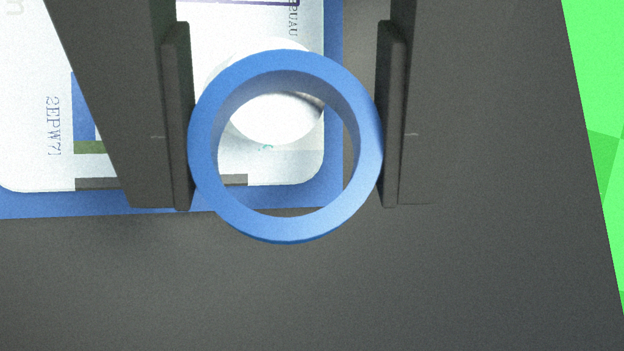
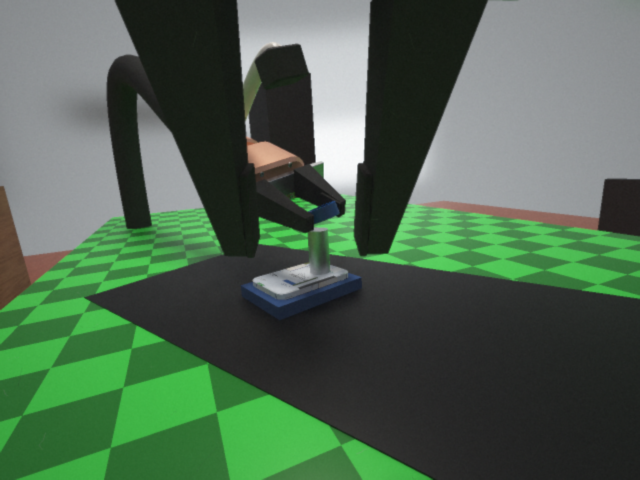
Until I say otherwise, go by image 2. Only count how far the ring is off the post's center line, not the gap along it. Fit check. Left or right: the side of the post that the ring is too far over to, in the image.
Right

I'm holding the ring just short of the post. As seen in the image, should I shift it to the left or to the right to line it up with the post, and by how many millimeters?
To the left, 6.6 mm

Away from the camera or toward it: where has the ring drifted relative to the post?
Toward it

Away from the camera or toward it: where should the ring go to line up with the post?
Away from it

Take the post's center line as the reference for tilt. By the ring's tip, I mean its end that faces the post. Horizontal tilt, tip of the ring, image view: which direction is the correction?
Left

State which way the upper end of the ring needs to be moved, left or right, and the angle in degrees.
Right, 18 degrees

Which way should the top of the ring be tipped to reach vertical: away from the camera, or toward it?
toward

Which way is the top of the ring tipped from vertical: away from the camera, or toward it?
away
